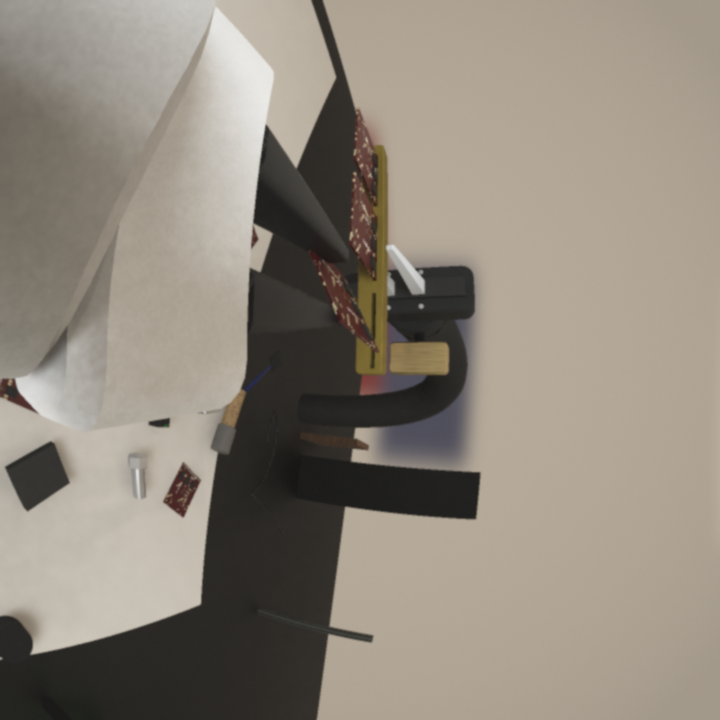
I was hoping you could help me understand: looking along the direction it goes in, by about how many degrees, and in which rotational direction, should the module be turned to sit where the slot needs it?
27° clockwise
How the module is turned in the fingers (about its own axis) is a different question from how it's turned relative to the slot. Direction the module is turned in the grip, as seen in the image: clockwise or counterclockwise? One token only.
counterclockwise
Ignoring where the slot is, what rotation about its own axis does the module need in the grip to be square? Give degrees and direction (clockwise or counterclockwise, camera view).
27° clockwise
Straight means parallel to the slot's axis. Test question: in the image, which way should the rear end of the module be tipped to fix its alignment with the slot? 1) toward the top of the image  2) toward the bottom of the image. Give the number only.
2
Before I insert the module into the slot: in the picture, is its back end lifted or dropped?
Lifted
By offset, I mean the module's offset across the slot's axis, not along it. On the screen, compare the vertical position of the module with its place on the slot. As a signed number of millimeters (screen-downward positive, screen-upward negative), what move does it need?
+2.7 mm
